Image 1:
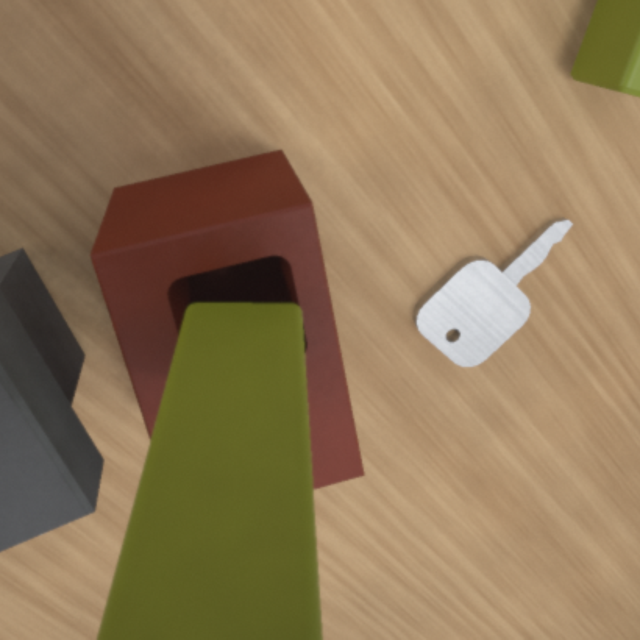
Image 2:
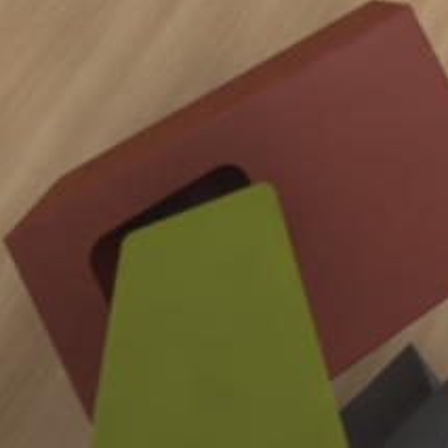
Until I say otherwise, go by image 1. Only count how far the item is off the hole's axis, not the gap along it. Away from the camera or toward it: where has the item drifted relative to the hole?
Away from it
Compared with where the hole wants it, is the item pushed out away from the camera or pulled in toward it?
Pushed out
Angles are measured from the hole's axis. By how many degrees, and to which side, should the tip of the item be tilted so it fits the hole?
8.4° to the left
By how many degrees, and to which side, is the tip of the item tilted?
8.4° to the right
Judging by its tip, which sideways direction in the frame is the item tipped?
Right
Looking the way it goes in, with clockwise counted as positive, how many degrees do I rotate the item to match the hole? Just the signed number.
-11.3
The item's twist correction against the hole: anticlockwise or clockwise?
The twist correction is anticlockwise.
